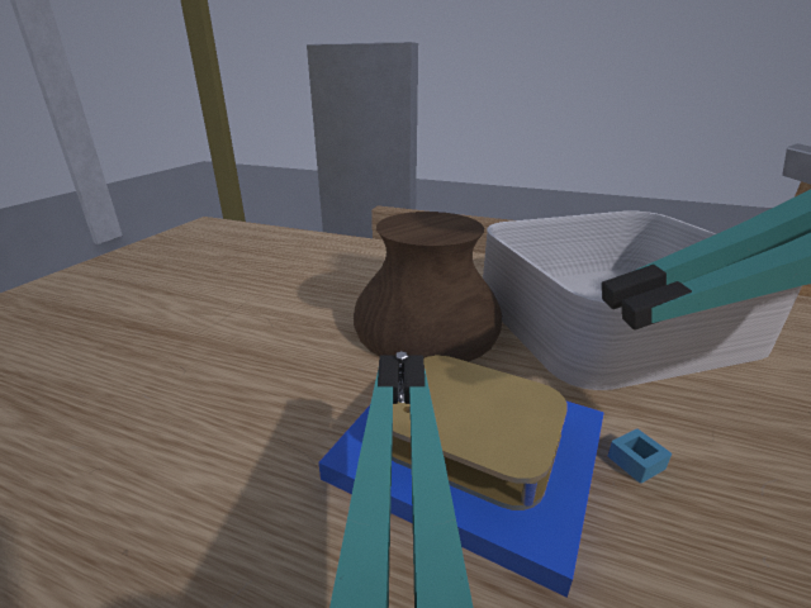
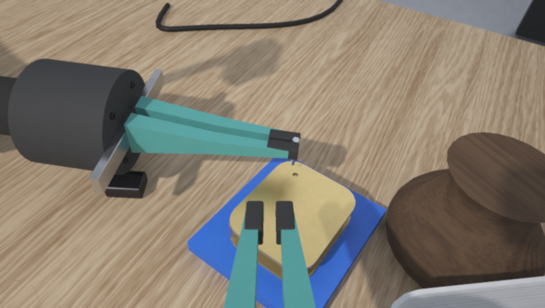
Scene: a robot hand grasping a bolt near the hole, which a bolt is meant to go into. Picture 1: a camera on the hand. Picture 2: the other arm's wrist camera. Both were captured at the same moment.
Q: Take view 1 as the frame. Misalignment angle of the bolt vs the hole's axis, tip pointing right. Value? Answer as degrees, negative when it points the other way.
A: 0

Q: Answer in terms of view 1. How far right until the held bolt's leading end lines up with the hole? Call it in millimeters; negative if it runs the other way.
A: 2.9

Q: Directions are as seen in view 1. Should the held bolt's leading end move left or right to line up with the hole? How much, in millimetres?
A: Right, 2.9 mm

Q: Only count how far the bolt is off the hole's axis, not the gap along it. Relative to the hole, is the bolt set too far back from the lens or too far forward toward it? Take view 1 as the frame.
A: Too far forward toward the lens, 3.2 mm.
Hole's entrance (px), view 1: (407, 409)
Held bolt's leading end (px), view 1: (401, 401)
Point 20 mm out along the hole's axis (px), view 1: (408, 374)
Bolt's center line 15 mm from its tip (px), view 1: (401, 374)
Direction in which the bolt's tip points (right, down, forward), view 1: [0.00, 0.88, 0.47]
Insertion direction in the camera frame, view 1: [0.00, 0.88, 0.47]
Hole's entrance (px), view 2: (295, 174)
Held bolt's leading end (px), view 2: (292, 164)
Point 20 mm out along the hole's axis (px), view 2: (298, 156)
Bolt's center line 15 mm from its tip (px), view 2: (294, 149)
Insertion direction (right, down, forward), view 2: [-0.05, 0.69, 0.72]
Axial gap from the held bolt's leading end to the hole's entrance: 7.7 mm
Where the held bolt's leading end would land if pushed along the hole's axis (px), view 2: (291, 171)
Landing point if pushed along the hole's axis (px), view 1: (401, 414)
